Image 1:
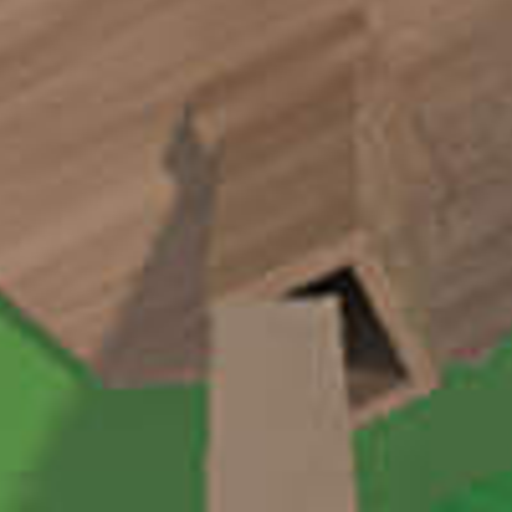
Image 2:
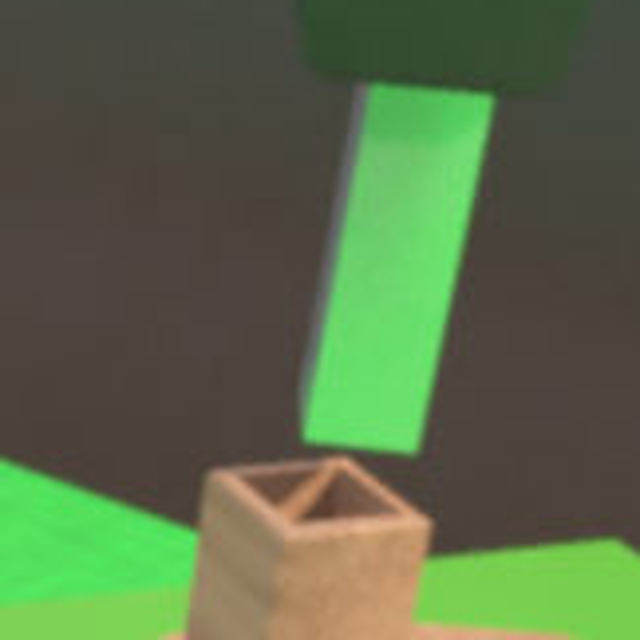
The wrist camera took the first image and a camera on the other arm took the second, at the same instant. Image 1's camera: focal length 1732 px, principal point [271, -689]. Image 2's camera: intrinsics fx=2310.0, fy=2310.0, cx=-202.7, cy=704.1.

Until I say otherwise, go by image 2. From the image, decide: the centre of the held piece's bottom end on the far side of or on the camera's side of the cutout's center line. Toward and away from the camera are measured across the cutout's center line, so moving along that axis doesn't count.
Far side
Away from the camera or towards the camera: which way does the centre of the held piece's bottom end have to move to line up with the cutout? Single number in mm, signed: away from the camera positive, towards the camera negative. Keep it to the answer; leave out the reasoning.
-3.0
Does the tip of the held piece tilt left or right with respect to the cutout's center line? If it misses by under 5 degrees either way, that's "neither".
neither
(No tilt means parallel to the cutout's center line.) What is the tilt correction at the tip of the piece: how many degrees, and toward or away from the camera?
3° toward the camera
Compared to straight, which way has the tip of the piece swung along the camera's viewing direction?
Away from the camera
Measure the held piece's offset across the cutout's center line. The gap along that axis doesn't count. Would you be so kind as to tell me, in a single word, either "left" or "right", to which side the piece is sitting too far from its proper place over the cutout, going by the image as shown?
right
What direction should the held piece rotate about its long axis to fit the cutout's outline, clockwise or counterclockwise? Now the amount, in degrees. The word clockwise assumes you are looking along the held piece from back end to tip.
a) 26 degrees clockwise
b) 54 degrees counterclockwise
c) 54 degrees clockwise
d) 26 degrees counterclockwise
d
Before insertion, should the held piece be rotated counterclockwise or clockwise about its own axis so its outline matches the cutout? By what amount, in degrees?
26 degrees counterclockwise
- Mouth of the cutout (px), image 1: [322, 351]
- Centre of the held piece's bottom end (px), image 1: [277, 362]
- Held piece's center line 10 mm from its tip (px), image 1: [280, 466]
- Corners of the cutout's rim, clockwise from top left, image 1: [230, 321], [350, 260], [413, 381], [293, 441]
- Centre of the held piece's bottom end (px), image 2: [356, 423]
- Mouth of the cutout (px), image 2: [317, 494]
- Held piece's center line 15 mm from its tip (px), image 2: [395, 227]
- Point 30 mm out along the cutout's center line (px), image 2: [386, 83]
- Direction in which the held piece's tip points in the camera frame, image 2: [-0.06, 0.85, 0.53]
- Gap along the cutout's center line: 4.7 mm
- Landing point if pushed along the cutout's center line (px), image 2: [345, 482]
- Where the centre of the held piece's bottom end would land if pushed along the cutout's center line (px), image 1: [279, 318]
